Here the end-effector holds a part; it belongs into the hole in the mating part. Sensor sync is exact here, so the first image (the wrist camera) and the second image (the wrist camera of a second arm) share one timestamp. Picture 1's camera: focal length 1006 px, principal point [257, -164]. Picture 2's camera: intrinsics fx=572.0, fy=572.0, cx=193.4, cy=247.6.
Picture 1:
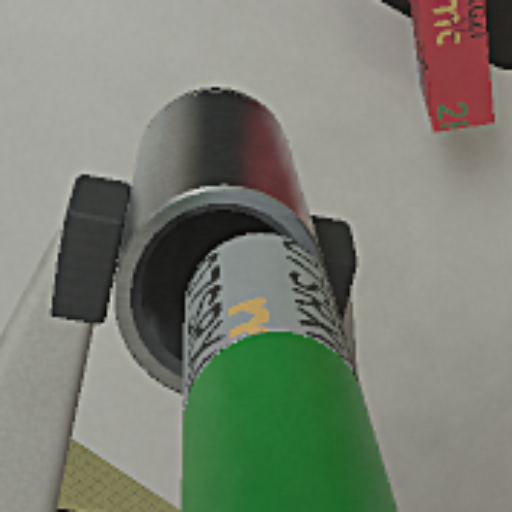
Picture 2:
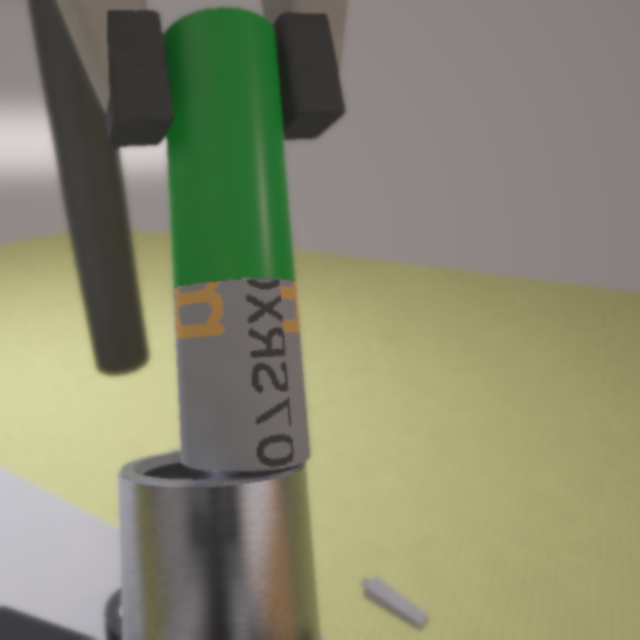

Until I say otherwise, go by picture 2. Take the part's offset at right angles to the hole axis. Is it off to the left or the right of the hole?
right
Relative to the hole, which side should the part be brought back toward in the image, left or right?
Left
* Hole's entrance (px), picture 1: [221, 294]
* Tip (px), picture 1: [259, 306]
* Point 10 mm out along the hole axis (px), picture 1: [224, 335]
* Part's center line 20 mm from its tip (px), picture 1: [271, 397]
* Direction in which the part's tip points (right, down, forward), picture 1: [-0.06, 0.00, 1.00]
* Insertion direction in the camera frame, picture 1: [-0.06, 0.00, 1.00]
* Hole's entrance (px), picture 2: [211, 462]
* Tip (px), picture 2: [245, 460]
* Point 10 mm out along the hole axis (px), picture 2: [207, 390]
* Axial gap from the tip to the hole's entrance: 0 mm
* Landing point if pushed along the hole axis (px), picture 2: [245, 461]
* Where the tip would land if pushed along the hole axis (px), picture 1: [258, 305]
